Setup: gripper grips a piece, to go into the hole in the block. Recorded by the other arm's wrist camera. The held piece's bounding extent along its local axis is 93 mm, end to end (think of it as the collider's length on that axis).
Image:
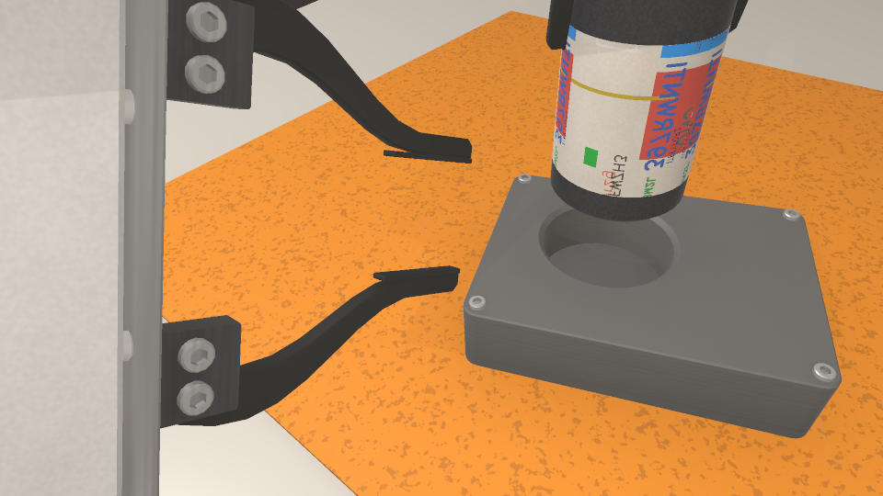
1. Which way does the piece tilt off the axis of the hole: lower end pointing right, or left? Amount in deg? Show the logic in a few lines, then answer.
Lower end at (614, 185)
50 mm back along its center line: (637, 60)
If it were straight, that would be at (637, 60)
The difference has a component of 0.1 px right
At about 3.16 px/mm, that's 0.1 / 3.16 = 0.0 mm
Its upper end leans asin(0.0 / 50) = 0° that way
=> 0 deg
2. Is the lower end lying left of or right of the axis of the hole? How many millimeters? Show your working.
Lower end at (614, 185), hole at (607, 239)
Gap along the axis ≈ 27.5 mm
Pushed straight in, it lands at (605, 239)
Its miss has a component of 2.4 px left
Scale that way ≈ 2.48 px/mm
Offset = 2.4 / 2.48 = 1.0 mm
=> left, 1.0 mm
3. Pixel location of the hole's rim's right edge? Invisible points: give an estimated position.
(675, 250)
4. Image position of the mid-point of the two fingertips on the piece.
(639, 39)
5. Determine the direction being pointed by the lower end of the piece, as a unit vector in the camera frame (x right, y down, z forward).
[0.05, 0.75, 0.65]
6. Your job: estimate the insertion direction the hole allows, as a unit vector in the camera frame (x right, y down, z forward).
[0.06, 0.75, 0.65]
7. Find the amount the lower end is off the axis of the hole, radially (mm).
1.0 mm
